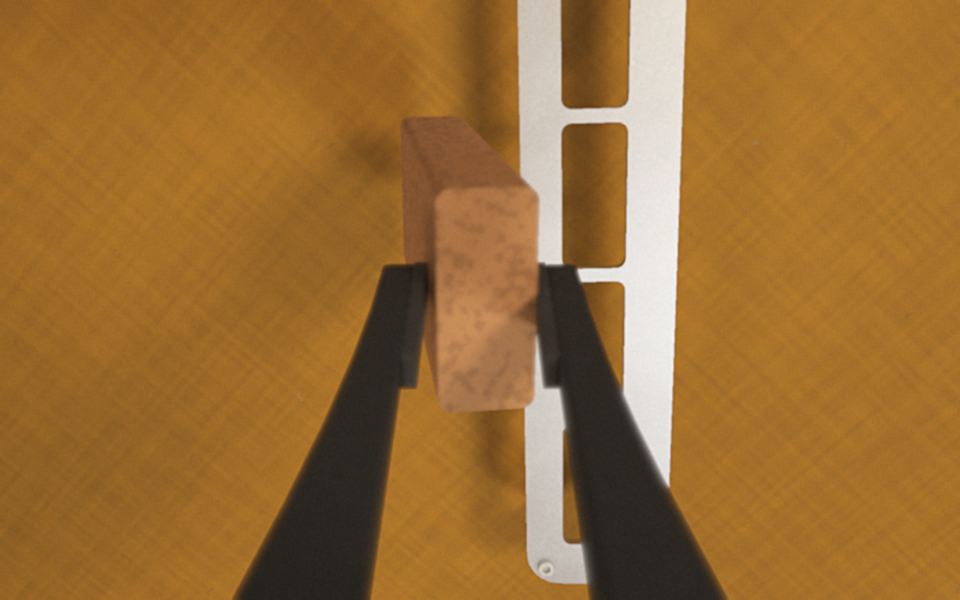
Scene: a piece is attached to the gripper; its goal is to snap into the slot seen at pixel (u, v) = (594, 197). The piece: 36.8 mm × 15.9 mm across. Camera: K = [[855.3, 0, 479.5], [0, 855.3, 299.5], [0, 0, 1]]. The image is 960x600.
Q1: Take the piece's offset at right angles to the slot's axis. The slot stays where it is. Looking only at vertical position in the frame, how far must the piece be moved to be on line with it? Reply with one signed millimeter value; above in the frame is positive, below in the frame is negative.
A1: -2 mm

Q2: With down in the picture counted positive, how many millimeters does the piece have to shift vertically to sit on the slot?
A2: 2 mm

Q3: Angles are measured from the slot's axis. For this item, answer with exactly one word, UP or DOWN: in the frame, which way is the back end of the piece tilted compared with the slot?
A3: DOWN

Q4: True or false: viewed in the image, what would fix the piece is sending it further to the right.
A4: True

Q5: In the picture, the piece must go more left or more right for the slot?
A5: More right

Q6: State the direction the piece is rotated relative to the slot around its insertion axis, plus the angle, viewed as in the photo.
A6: clockwise, 2°

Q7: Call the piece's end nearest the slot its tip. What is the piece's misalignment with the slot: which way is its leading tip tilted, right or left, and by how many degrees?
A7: Left, 11 degrees

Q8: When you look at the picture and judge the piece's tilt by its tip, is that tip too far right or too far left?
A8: The tip is too far left.

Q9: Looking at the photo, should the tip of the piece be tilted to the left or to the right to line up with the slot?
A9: To the right.
